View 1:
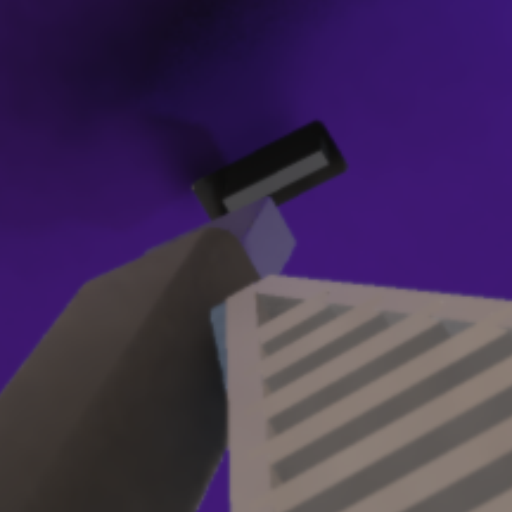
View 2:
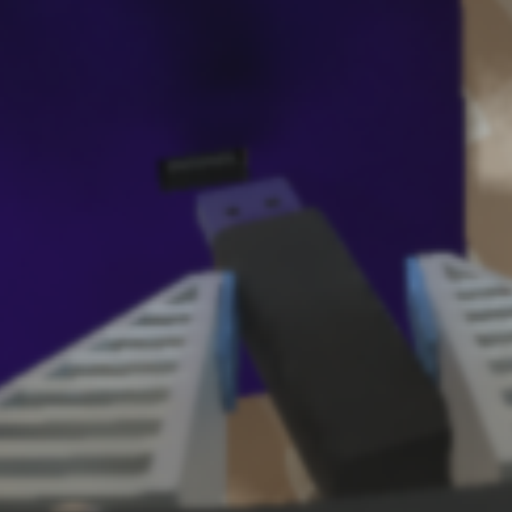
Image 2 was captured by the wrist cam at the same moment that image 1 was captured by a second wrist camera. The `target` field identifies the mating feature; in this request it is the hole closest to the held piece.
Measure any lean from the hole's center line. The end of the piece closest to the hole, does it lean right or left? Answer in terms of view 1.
It leans right.
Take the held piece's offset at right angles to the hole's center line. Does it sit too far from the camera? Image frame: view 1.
Yes.
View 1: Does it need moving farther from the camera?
No.
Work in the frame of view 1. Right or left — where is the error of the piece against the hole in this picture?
Left
